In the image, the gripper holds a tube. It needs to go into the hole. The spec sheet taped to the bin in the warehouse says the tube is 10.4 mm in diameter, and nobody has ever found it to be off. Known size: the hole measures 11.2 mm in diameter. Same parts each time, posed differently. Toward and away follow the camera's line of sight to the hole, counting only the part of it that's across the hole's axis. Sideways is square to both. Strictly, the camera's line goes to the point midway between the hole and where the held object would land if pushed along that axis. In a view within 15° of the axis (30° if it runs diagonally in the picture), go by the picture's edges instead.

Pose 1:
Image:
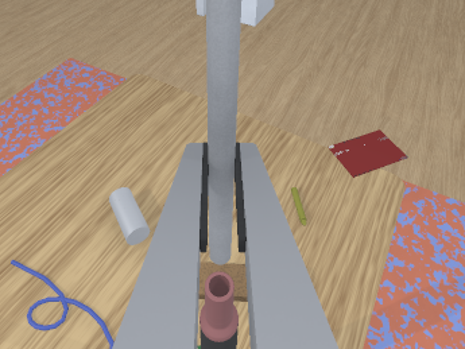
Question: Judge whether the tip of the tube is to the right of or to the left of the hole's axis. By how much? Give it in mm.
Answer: 0.2 mm right

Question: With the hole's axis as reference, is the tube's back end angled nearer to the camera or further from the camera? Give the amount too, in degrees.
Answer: 0.0°

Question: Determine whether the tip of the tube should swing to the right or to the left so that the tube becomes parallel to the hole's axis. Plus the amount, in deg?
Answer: 0.1° right

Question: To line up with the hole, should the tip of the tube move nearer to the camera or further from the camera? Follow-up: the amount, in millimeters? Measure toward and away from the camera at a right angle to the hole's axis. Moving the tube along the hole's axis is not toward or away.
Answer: 0.2 mm nearer

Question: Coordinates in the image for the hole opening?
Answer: (219, 285)

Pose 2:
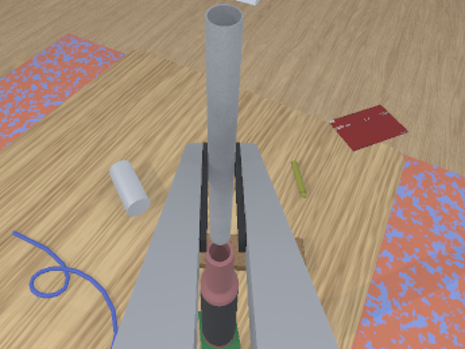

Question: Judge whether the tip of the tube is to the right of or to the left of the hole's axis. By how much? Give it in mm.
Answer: 0.1 mm right

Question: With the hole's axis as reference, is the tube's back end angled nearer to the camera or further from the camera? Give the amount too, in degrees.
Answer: 6.5° nearer

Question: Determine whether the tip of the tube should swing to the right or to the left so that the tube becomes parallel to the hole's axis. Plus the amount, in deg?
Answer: 0.1° right

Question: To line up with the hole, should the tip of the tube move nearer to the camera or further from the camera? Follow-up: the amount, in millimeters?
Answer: 1.6 mm nearer

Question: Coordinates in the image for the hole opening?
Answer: (219, 251)

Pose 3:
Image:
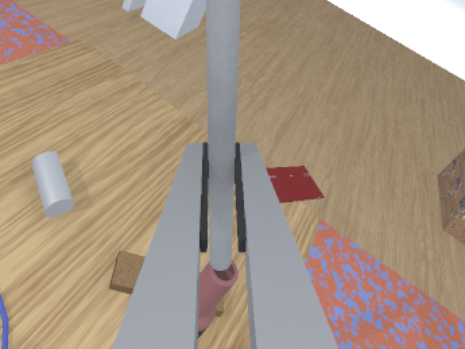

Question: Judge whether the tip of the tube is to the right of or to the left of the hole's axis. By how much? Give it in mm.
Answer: 3.8 mm left

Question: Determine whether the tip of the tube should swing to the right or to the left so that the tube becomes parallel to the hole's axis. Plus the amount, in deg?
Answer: 19.3° left

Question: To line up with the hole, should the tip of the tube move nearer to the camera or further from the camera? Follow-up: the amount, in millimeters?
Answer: 2.8 mm further

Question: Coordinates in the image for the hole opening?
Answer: (223, 269)

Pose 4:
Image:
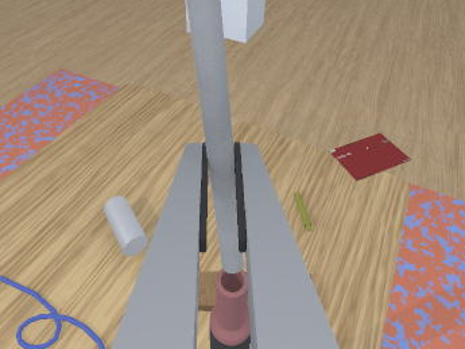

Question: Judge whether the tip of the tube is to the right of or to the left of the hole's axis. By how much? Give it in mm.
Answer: 0.2 mm left

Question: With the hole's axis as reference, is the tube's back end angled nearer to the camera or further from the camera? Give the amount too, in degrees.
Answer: 1.2° further

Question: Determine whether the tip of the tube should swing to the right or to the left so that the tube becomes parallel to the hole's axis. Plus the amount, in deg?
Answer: 5.2° left

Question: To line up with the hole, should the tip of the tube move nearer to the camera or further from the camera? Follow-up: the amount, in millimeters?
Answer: 1.9 mm nearer

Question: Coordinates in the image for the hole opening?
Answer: (232, 280)

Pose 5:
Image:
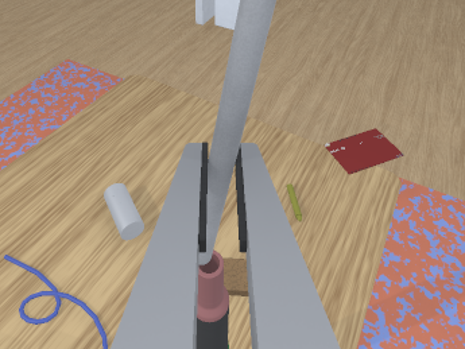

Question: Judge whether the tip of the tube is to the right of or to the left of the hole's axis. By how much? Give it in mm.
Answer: 4.0 mm left

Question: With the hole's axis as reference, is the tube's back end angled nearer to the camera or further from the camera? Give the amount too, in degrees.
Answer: 1.4° nearer

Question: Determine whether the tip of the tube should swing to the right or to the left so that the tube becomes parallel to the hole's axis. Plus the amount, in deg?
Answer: 8.3° right

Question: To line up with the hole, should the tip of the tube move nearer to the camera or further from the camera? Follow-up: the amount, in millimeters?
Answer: 7.5 mm further

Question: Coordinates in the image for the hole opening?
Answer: (209, 263)

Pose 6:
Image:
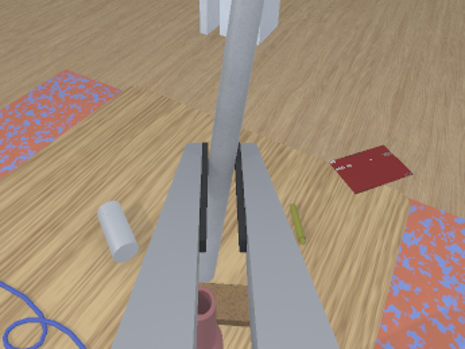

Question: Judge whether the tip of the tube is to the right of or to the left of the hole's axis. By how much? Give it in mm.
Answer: 2.2 mm right

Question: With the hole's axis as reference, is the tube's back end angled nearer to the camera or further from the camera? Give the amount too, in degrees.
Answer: 5.7° further

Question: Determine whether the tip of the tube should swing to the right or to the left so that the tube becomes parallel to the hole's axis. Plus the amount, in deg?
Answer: 7.4° right

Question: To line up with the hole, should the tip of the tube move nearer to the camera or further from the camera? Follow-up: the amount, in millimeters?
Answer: 4.4 mm nearer

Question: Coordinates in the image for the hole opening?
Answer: (199, 302)

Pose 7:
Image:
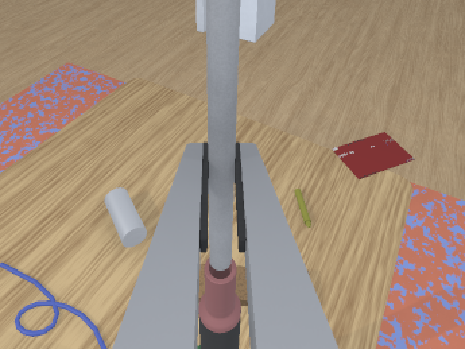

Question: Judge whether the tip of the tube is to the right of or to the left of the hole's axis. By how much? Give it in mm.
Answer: 0.0 mm

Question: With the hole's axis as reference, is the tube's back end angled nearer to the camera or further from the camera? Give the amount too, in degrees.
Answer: 0.0°

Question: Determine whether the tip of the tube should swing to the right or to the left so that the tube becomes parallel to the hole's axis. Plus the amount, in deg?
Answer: 0.0°

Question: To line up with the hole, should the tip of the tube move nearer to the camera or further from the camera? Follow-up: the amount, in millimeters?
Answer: 0.0 mm

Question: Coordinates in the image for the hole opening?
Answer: (220, 267)

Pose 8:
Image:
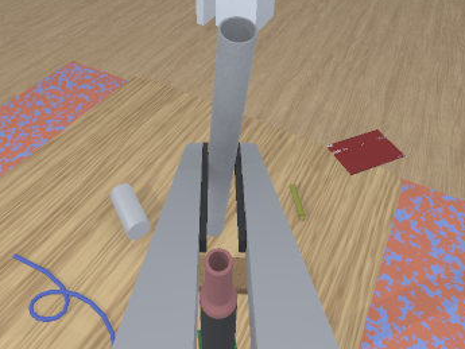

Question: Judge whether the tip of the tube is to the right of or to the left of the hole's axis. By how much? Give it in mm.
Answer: 2.8 mm left

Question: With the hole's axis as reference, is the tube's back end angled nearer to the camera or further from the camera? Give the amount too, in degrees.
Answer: 14.7° nearer

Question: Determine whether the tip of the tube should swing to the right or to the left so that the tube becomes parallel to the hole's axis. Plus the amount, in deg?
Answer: 2.9° right

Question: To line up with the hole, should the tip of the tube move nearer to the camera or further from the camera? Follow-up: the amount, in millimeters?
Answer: 2.9 mm nearer

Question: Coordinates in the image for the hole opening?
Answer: (218, 261)
